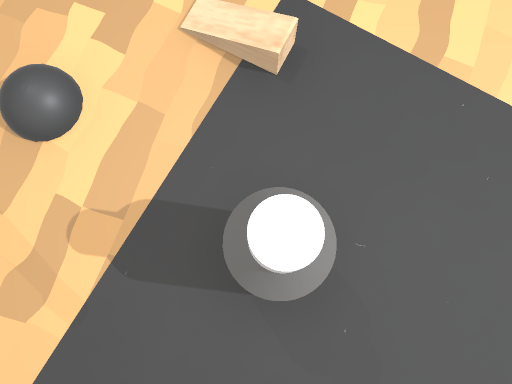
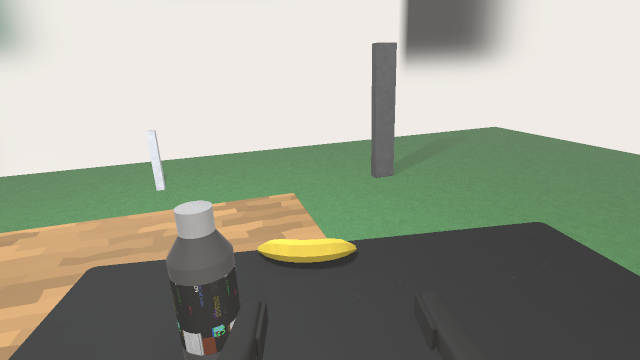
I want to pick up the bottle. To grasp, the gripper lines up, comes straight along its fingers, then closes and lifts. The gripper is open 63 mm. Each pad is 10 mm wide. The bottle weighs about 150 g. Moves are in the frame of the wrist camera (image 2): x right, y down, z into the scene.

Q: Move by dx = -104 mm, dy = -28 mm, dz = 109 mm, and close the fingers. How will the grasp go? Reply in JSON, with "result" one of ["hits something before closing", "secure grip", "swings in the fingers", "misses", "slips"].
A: {"result": "slips"}

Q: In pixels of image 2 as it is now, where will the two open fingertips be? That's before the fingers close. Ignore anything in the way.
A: (147, 217) and (233, 213)

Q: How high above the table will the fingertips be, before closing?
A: 128 mm

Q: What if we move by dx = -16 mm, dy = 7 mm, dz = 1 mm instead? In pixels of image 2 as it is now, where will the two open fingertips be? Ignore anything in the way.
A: (231, 326) and (376, 318)

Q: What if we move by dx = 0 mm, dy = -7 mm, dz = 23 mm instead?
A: (274, 280) and (401, 273)

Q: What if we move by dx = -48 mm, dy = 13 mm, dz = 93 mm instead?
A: (217, 280) and (309, 275)

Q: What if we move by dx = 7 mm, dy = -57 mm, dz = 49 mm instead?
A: (292, 178) and (403, 173)
